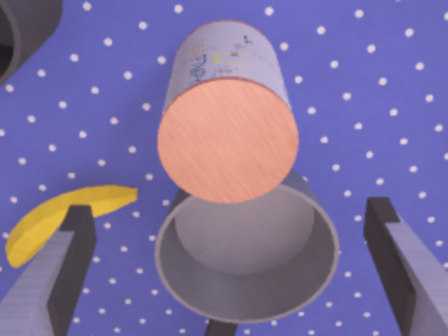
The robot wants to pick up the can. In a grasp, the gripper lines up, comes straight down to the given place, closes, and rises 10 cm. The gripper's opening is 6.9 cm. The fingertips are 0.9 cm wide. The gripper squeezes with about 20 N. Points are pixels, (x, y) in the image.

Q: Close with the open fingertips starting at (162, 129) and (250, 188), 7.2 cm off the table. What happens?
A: A finger hits the can on the way in.
